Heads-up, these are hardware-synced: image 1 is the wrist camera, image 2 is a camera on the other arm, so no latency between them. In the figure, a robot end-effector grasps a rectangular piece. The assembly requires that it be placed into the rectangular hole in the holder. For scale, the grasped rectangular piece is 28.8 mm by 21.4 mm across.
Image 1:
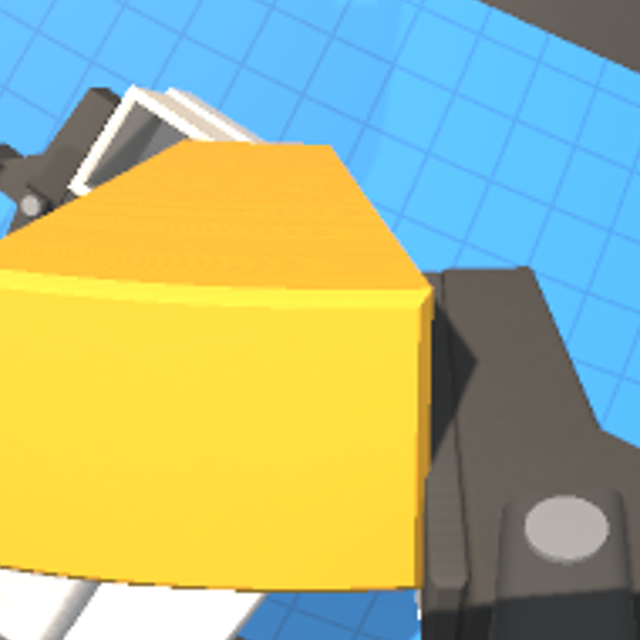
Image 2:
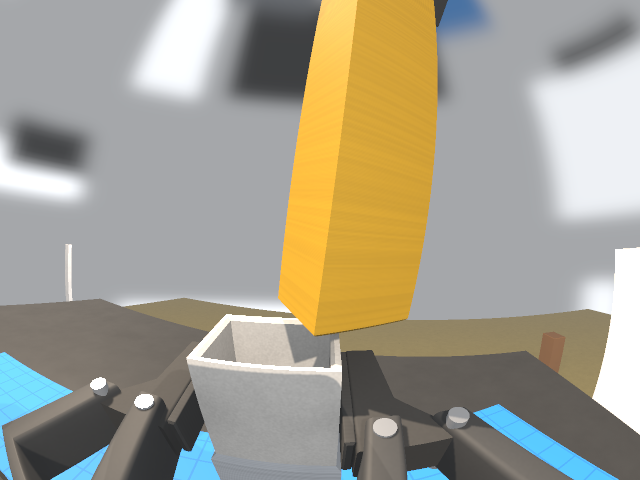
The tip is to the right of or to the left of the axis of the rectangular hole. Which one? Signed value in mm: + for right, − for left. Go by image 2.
18
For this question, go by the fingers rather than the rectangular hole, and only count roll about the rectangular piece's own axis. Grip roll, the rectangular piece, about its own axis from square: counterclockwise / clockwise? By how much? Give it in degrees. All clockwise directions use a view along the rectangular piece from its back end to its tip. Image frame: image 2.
0°
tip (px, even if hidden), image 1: (256, 195)
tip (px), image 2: (342, 312)
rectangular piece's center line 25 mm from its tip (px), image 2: (356, 219)
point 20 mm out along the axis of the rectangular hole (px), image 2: (266, 259)
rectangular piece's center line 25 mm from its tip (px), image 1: (251, 213)
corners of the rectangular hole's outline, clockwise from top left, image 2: (230, 317), (329, 322), (330, 365), (198, 354)
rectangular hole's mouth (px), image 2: (270, 338)
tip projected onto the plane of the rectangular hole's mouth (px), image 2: (341, 325)
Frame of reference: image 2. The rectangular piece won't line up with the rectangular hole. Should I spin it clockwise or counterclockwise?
Spin it 30° clockwise.
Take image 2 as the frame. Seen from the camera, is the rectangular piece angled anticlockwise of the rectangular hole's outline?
Yes
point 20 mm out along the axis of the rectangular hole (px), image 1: (138, 185)
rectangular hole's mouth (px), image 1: (164, 181)
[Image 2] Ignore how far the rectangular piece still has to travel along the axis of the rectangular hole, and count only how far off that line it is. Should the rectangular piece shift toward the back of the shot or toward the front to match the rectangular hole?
Toward the front
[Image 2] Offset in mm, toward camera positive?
-7 mm
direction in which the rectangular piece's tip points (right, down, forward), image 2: [-0.13, 0.98, 0.13]
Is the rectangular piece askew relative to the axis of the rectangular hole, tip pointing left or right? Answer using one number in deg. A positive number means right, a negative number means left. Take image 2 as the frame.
-7
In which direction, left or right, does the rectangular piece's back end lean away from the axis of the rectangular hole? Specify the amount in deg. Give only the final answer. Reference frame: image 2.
7° right
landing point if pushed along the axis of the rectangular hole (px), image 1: (258, 194)
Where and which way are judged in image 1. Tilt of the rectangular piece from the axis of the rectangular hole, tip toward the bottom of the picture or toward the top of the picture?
up
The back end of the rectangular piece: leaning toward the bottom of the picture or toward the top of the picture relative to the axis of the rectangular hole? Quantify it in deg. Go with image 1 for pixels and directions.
4° down
